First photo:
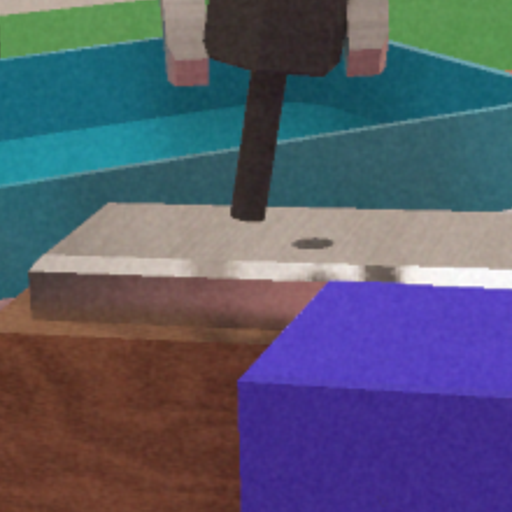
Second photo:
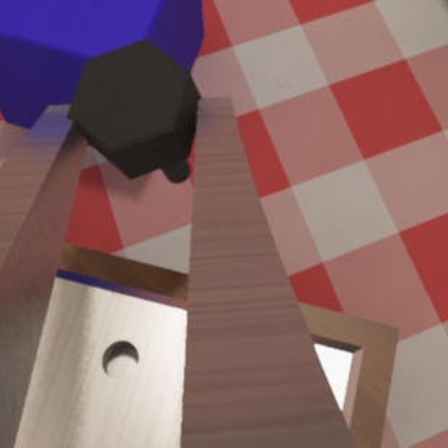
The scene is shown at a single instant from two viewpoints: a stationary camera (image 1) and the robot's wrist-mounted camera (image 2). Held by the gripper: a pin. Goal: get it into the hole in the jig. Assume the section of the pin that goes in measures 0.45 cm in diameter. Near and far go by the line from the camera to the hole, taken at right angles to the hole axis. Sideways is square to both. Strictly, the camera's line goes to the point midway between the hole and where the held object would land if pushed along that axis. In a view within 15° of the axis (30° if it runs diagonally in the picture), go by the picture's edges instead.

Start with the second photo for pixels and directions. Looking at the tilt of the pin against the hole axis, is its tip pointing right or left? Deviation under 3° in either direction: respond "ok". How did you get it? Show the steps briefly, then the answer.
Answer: Tip at (178, 171)
30 mm back along its center line: (127, 93)
If it were straight, that would be at (164, 91)
The difference has a component of 34.5 px left
At about 7.28 px/mm, that's 34.5 / 7.28 = 4.7 mm
Its upper end leans asin(4.7 / 30) = 9° that way, so its tip points right
=> Right

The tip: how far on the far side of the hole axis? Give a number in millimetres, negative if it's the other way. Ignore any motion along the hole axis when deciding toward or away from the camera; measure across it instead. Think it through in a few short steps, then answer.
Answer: The second photo: tip at (178, 171), hole at (120, 359)
The first photo: tip at (247, 217), hole at (312, 243)
Let g be the gap along the axis, d the offset away from the second photo's camera, and s the offset to the right in the second photo
s ≈ 18.7 mm
In the second photo it looks 18.3 mm out along the axis: 0.21 g + 0.93 d - 0.28 s = 18.3
In the first photo it looks 3.5 mm out along the axis: 0.97 g - 0.24 d - 0.1 s = 3.5
Solving: g = 11.2 mm, d = 22.8 mm
=> 22.8
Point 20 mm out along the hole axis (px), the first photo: (311, 99)
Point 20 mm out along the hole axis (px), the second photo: (103, 334)
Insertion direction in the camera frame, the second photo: [-0.05, 0.53, 0.85]
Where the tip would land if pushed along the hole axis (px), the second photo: (182, 194)
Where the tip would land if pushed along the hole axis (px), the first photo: (249, 304)

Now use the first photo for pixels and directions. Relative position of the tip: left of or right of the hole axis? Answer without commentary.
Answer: Left
